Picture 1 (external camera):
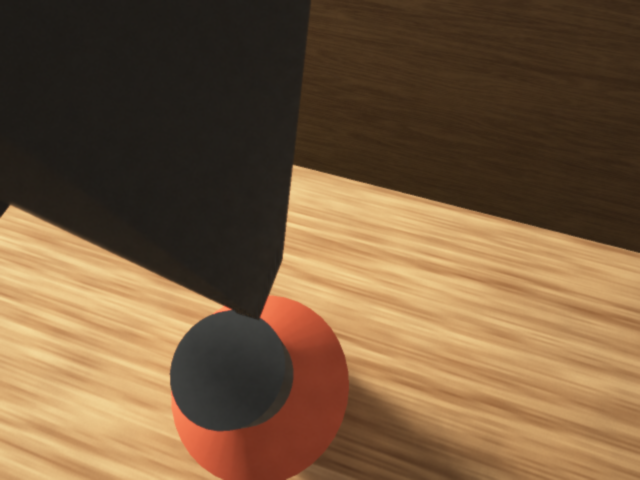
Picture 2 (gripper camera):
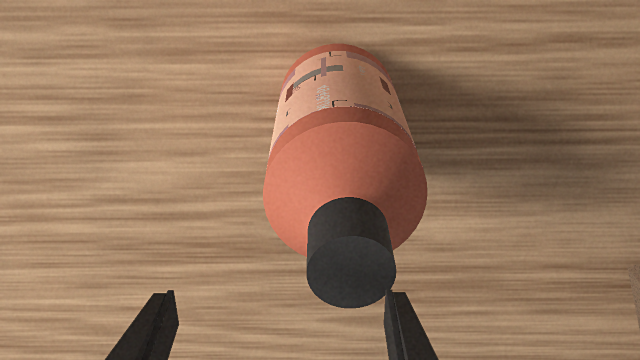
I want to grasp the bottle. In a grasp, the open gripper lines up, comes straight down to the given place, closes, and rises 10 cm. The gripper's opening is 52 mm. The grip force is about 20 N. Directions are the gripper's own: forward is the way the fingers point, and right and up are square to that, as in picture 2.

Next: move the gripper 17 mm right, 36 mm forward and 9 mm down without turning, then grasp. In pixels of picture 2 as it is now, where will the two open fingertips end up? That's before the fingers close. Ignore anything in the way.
[259, 252] and [424, 251]

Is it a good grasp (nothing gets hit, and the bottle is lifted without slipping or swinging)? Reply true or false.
true

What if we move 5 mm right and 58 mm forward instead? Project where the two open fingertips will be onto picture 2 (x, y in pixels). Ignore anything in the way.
[229, 193] and [381, 193]

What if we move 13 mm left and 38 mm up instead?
[95, 173] and [332, 173]
